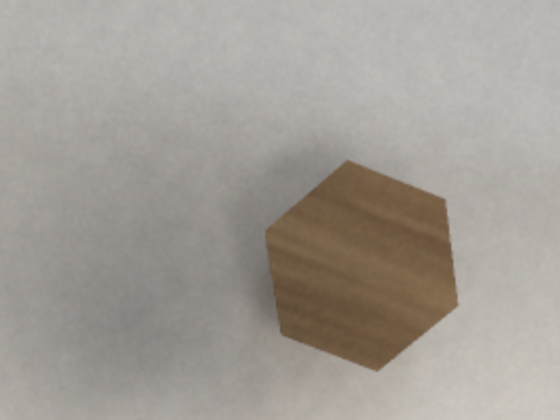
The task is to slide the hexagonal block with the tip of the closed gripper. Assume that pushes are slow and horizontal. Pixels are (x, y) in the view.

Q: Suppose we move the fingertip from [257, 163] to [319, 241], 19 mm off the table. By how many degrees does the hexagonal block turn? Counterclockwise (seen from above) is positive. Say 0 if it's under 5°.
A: 0
